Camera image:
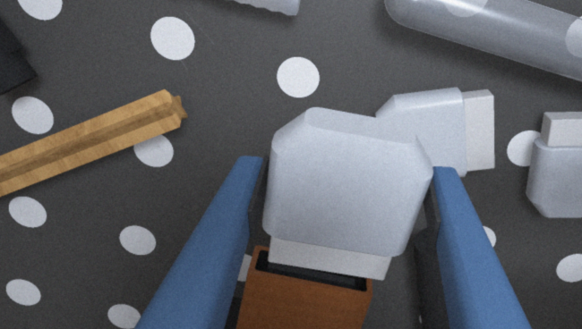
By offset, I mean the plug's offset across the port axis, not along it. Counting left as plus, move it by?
2.5 mm
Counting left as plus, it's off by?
-2.5 mm
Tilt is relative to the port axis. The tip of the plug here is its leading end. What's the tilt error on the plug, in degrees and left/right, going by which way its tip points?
1.8° right
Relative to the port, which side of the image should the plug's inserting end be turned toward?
Left
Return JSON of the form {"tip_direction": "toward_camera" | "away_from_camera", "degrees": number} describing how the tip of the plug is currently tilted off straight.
{"tip_direction": "away_from_camera", "degrees": 10.0}
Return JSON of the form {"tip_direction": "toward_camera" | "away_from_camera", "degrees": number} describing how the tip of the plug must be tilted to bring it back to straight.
{"tip_direction": "toward_camera", "degrees": 10.0}
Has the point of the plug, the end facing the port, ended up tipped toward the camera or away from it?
Away from it
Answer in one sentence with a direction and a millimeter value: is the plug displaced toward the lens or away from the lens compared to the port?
It is displaced 1.9 mm toward the lens.
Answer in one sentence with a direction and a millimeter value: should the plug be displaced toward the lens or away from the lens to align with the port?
It should be displaced 1.9 mm away from the lens.
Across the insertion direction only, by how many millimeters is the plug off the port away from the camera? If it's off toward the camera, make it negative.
-1.9 mm
